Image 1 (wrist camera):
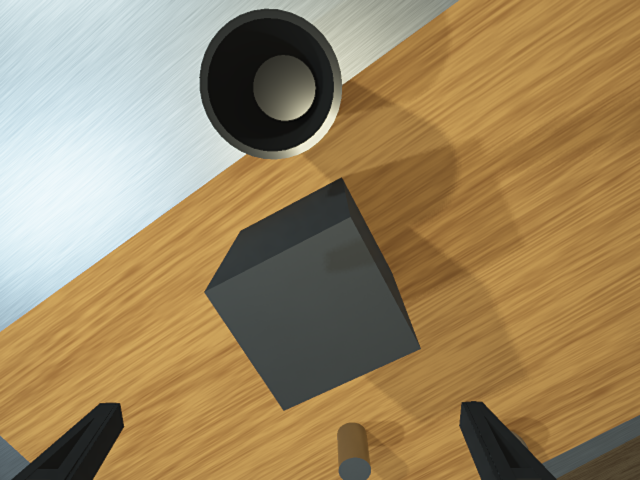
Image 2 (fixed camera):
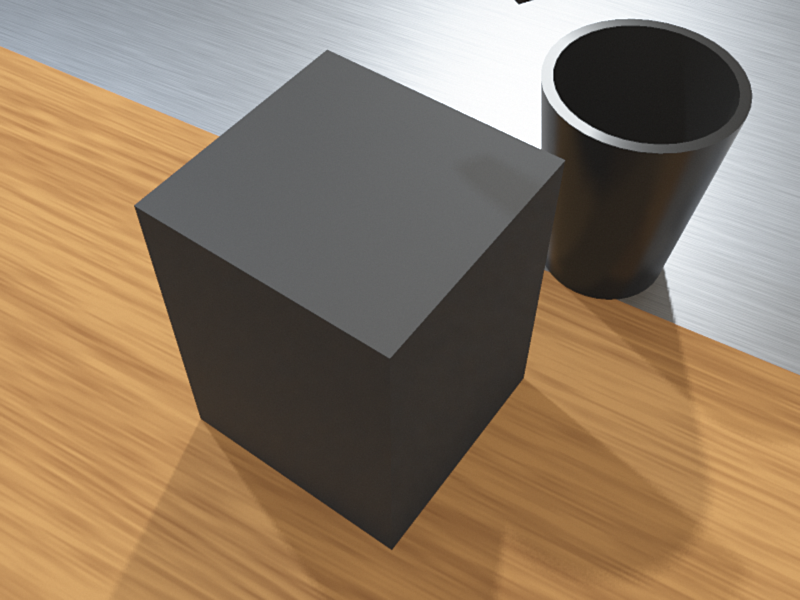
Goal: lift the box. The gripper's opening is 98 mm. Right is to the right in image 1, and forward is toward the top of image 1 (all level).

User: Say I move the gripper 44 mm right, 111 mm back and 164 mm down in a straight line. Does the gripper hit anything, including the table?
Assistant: No.
